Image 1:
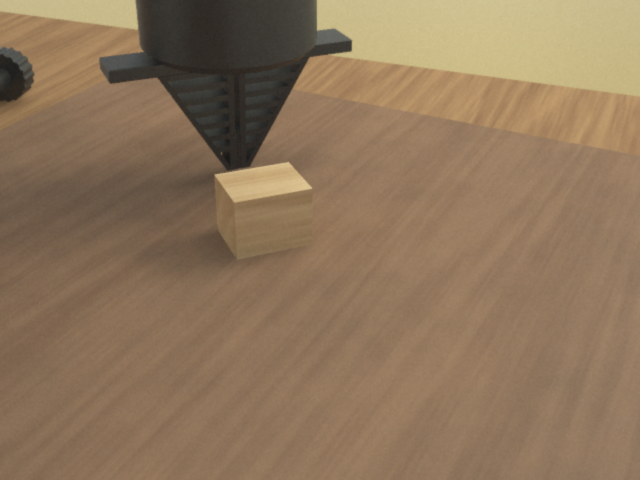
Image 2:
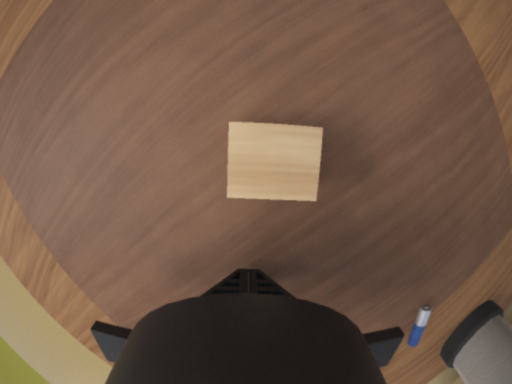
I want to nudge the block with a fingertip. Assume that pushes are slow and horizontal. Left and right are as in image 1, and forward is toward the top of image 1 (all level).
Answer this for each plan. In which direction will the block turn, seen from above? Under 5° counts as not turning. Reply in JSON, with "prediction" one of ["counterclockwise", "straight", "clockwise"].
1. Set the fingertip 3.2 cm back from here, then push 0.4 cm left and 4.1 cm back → {"prediction": "counterclockwise"}
